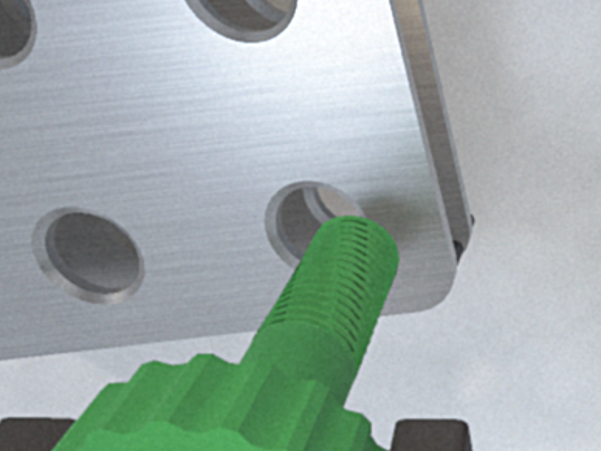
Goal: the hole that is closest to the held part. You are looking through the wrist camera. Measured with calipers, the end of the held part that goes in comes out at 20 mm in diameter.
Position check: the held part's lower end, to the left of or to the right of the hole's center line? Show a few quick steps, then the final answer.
Tip at (358, 252), hole at (318, 231)
Gap along the axis ≈ 13.9 mm
Pushed straight in, it lands at (371, 233)
Its miss has a component of 52.3 px right
Scale that way ≈ 4.07 px/mm
Offset = 52.3 / 4.07 = 12.9 mm
Answer: right
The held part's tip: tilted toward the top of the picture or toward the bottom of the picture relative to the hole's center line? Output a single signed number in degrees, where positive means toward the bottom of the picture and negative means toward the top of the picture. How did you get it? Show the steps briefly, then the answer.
Tip at (358, 252)
50 mm back along its center line: (302, 365)
If it were straight, that would be at (294, 344)
The difference has a component of 22.8 px toward the bottom of the picture
At about 4.84 px/mm, that's 22.8 / 4.84 = 4.7 mm
Its rear end leans asin(4.7 / 50) = 5° that way, so its tip points toward the top of the picture
Answer: -5
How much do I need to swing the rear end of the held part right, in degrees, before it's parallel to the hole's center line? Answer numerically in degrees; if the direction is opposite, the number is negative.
0
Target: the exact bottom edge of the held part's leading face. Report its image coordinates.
(366, 286)
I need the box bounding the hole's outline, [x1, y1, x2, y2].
[273, 188, 362, 271]
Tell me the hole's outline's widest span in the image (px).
94 px
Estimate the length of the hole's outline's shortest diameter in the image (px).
77 px
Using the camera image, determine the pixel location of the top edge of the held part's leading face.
(349, 216)
